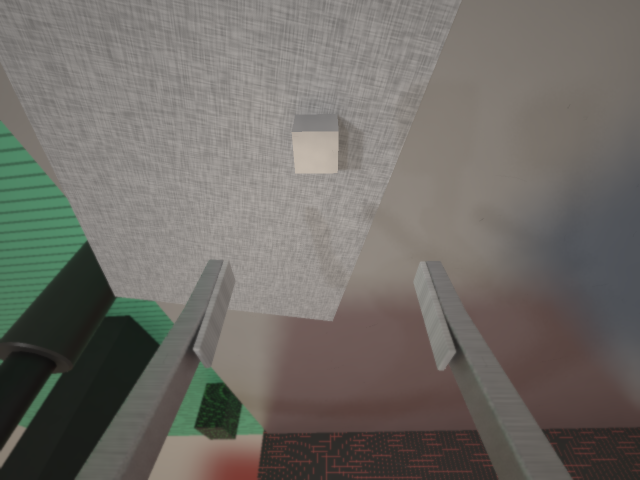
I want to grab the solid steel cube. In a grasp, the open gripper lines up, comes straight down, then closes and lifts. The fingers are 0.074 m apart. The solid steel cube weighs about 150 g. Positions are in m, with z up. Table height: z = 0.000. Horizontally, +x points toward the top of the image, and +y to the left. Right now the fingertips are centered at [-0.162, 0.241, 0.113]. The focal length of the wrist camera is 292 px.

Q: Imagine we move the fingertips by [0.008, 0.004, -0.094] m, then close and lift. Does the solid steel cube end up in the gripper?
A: Yes

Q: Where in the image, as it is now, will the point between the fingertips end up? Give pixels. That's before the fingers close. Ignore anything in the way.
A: [317, 148]

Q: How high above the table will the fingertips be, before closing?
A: 0.019 m
